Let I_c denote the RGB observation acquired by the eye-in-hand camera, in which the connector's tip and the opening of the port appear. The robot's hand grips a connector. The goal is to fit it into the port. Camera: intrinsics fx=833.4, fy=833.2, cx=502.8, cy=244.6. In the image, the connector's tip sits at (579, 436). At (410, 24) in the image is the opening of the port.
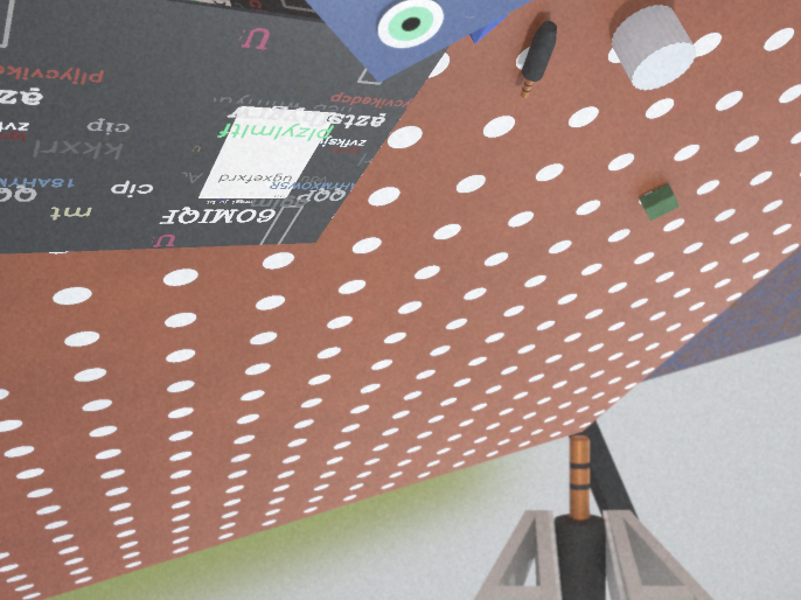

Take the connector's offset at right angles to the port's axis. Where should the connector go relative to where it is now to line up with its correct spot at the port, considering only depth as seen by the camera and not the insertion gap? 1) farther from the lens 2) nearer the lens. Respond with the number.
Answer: 2

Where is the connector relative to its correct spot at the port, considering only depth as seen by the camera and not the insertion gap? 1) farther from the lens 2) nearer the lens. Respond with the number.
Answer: 1

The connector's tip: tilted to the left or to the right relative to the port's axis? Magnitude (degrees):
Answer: 22.8 degrees right

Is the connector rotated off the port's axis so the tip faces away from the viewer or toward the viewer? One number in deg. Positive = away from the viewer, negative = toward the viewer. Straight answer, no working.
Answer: -19.3

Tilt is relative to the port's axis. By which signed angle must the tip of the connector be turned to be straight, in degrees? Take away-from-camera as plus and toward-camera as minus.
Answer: +19.3°

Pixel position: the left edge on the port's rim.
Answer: (401, 28)

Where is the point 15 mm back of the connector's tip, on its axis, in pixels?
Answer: (579, 525)

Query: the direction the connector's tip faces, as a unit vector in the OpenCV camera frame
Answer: [0.00, -1.00, 0.07]

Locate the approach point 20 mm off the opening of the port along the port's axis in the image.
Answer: (442, 98)

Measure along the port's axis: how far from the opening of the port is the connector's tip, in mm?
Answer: 90.5 mm

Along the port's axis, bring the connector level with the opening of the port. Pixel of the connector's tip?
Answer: (413, 42)

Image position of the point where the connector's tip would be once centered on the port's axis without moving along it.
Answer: (582, 428)
